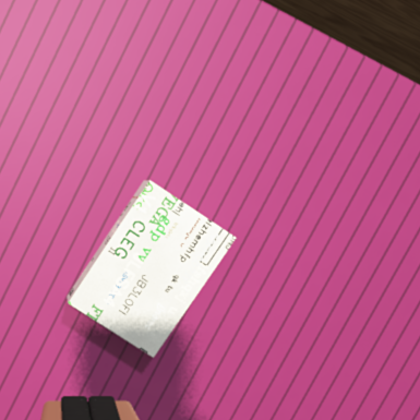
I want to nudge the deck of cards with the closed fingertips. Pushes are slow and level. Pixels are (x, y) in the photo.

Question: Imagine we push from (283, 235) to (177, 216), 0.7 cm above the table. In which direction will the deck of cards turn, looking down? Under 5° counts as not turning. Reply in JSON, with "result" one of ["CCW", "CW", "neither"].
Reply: {"result": "CCW"}
